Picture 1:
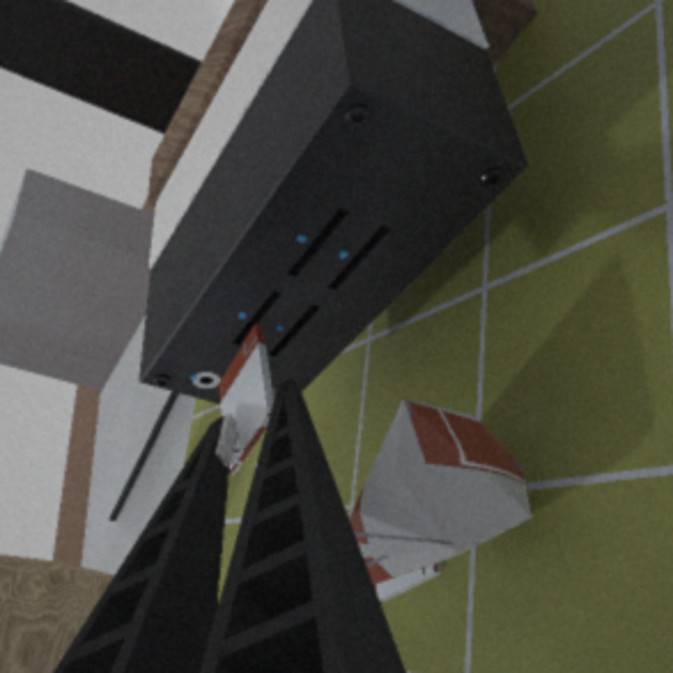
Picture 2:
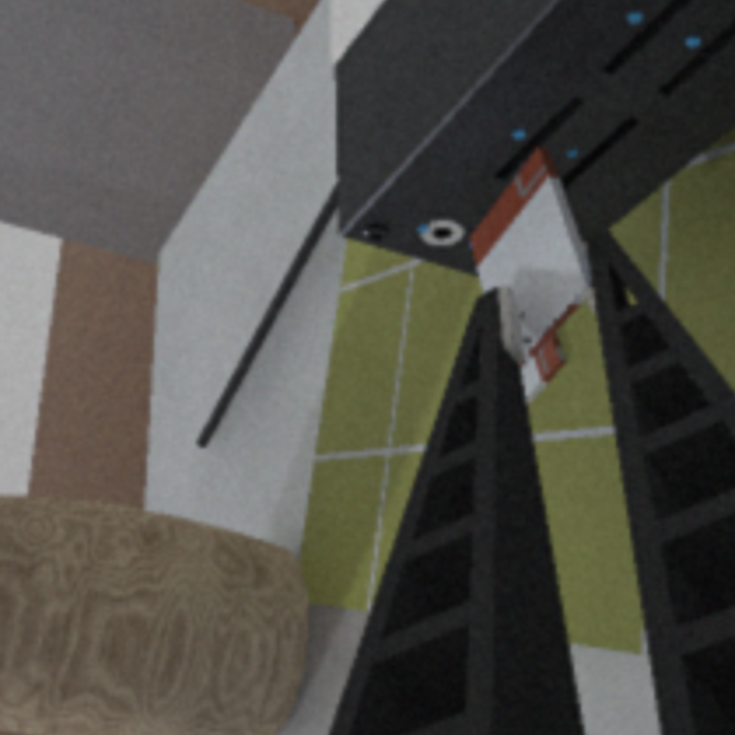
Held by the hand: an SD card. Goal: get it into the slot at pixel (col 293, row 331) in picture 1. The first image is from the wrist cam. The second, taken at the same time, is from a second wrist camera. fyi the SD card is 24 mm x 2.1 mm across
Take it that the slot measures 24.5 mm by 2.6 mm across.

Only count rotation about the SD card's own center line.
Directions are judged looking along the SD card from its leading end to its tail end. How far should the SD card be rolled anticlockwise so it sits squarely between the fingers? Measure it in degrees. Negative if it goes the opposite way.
30

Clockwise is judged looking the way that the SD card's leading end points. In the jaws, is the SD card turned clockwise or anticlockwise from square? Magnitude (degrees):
30 degrees anticlockwise

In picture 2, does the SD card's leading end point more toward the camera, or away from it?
away

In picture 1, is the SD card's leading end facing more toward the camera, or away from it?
away

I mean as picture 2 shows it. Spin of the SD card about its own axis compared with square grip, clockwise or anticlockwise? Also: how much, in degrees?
30 degrees anticlockwise

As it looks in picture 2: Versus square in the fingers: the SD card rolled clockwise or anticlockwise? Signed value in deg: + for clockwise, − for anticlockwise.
-30
